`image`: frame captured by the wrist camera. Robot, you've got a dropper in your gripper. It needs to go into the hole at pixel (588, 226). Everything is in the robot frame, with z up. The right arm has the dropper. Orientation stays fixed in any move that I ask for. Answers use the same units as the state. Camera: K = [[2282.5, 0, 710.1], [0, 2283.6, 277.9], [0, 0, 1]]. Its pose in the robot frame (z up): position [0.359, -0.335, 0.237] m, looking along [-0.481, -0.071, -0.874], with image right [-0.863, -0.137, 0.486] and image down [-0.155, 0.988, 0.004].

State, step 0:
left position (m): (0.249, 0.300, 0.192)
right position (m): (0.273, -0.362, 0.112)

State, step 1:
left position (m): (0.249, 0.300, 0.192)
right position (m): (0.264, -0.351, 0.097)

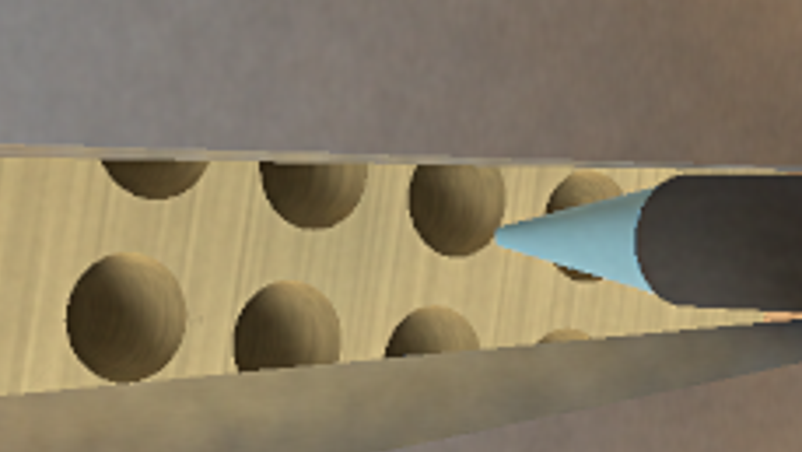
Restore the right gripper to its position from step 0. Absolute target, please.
(0.273, -0.362, 0.112)
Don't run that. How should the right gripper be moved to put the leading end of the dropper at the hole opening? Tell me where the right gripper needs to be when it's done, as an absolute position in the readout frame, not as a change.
(0.251, -0.354, 0.086)
